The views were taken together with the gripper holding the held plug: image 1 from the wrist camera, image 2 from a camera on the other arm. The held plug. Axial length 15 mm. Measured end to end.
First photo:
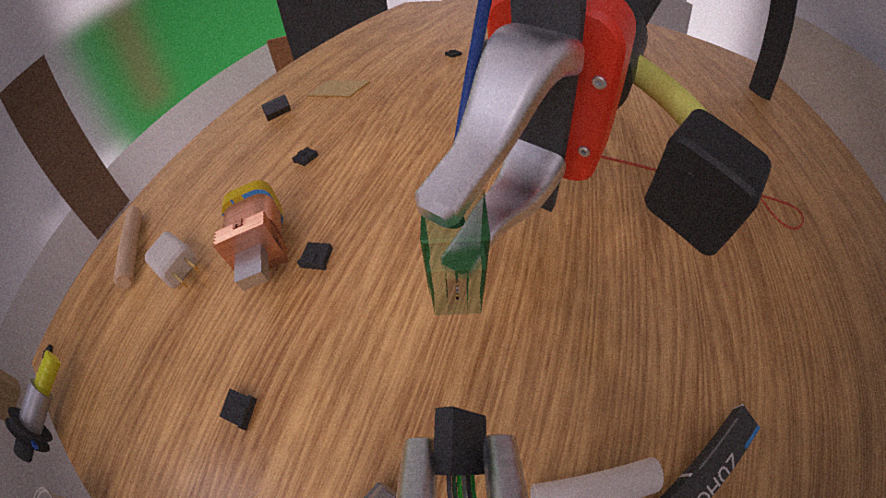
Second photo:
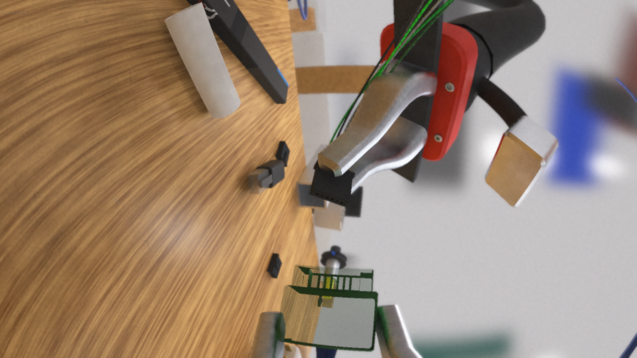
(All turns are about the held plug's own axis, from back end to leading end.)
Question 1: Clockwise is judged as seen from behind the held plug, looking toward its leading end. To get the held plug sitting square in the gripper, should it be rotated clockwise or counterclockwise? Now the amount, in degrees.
clockwise, 31 degrees
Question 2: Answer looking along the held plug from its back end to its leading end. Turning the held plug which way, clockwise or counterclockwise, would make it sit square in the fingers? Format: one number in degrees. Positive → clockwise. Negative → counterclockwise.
31
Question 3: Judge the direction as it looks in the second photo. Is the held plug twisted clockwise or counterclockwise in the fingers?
clockwise
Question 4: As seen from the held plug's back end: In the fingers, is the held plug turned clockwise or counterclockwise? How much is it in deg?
counterclockwise, 31 degrees
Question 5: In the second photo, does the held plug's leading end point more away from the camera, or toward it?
toward
